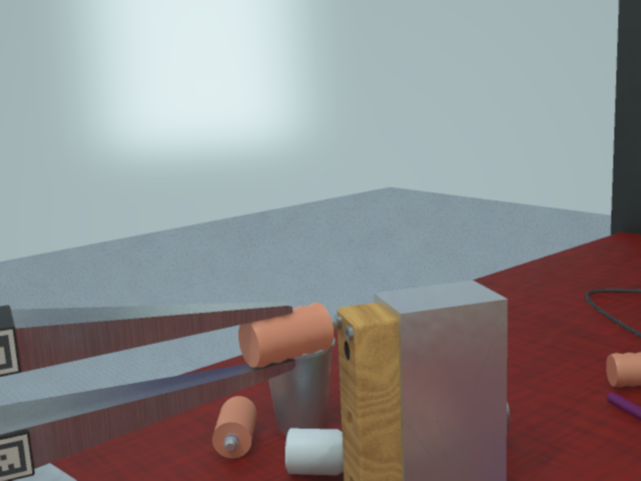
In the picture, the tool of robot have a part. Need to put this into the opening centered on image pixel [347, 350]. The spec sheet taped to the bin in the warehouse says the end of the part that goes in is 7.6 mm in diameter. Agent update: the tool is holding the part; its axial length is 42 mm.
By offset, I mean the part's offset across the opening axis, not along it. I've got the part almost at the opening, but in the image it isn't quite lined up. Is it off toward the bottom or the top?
top

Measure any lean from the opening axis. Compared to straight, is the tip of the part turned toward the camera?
No

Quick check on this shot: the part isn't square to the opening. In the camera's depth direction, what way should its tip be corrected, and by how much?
Toward the camera, 15°

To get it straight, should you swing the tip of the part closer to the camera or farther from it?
closer

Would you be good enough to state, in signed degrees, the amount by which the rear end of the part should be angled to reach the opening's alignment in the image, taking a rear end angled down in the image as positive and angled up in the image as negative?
-5°

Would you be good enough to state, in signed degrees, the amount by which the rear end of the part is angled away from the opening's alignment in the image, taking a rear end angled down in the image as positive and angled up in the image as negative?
+5°
